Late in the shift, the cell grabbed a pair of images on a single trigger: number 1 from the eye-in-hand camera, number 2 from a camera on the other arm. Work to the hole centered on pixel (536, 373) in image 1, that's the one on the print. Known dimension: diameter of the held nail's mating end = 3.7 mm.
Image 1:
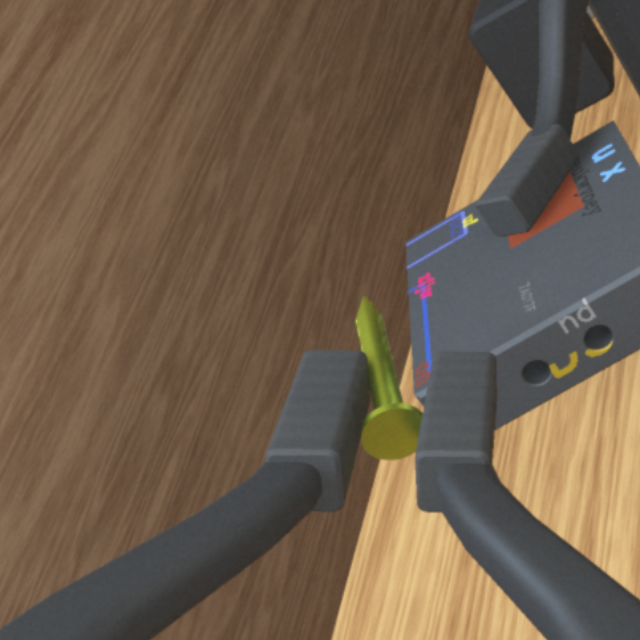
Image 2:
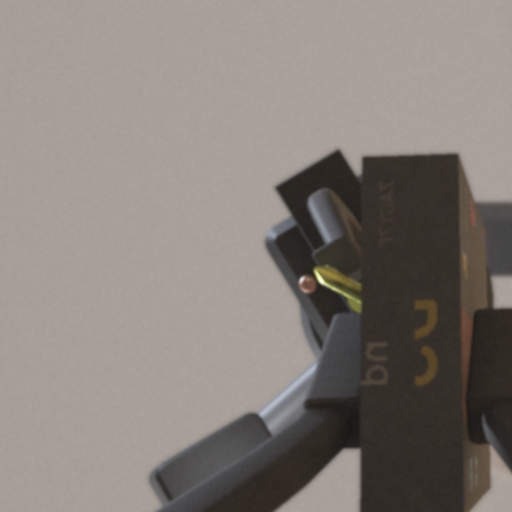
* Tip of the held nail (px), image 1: [364, 297]
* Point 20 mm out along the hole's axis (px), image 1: [555, 450]
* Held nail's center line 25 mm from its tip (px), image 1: [389, 409]
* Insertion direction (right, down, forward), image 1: [-0.15, -0.46, 0.88]
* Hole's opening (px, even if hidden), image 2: [455, 327]
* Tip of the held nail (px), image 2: [315, 268]
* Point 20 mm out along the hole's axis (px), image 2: [465, 336]
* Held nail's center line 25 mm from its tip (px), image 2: [359, 292]
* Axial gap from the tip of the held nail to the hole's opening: 4.5 mm
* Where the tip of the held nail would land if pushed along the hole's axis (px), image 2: [309, 264]
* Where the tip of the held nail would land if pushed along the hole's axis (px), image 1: [364, 283]
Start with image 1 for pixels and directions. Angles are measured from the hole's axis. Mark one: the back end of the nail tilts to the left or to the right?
right
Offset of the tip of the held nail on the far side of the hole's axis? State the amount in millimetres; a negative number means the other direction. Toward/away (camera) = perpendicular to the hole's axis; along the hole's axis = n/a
-19.4
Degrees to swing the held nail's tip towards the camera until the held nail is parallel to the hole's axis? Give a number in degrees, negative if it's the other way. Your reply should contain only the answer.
-6
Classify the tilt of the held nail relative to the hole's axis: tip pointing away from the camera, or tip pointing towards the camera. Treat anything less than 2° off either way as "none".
Towards
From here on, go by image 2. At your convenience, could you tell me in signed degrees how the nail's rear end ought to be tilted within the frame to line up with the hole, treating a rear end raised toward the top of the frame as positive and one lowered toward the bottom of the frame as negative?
+3°
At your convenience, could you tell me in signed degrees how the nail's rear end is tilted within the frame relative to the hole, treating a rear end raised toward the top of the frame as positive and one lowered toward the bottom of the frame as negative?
-3°
